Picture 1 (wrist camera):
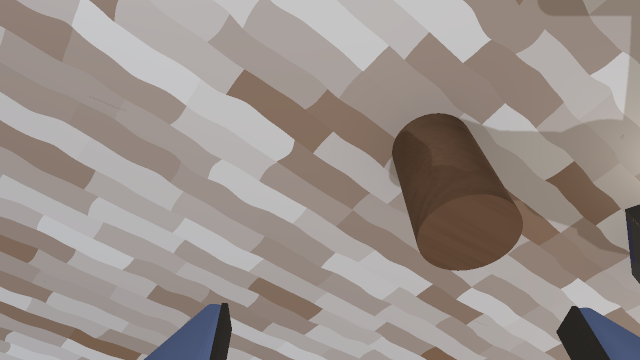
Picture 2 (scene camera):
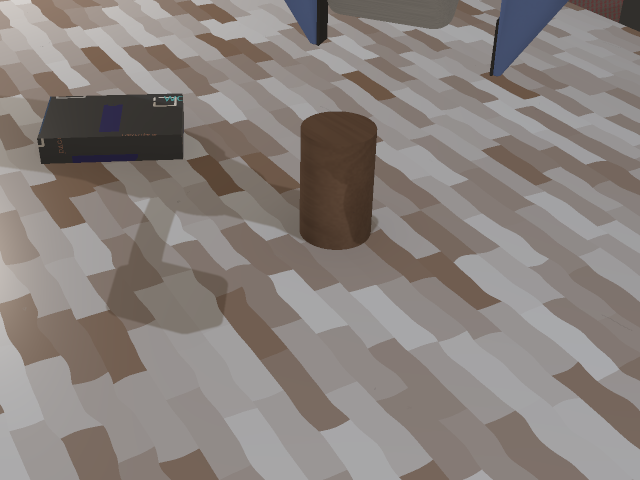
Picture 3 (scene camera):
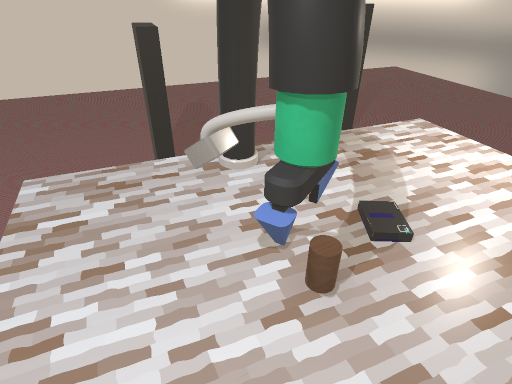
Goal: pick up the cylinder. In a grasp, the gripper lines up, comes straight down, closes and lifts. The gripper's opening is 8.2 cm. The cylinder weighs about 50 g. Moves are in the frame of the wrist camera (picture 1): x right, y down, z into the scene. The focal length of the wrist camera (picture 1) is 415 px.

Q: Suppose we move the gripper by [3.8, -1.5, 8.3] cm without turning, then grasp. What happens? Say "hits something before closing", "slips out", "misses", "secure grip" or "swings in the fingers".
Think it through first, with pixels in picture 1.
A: Open fingertips: [357, 221] and [540, 224]
Their height above the table: 4.5 cm
Way in: clear.
The fingers overlap it by 1.9 cm from their tips.
Width at the pads: 3.8 cm
Once gripped, the pads press on it about 15° from head-on.
Weight: about 50 g
Center of mass: [447, 186], 1.1 cm horizontally from the middle of where it's gripped
The pads can hold that.
Answer: secure grip
